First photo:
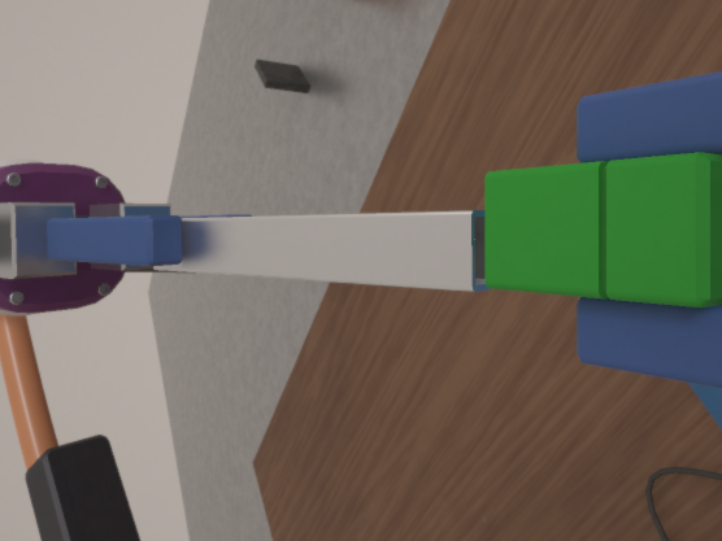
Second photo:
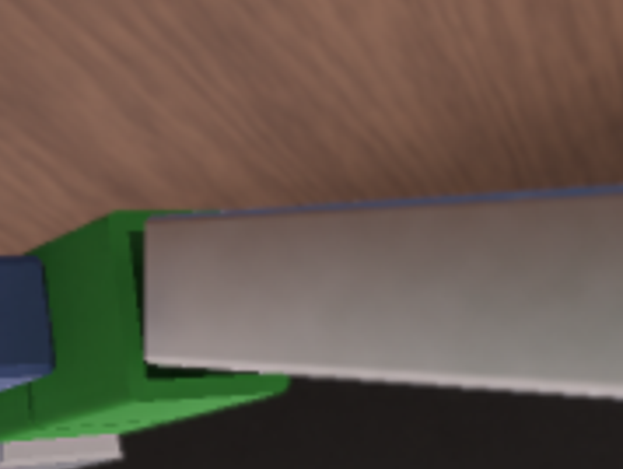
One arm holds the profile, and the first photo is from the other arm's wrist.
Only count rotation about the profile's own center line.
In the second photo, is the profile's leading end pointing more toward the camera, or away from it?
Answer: Away
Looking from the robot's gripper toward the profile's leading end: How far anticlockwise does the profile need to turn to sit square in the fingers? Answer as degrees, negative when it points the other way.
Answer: 0.0
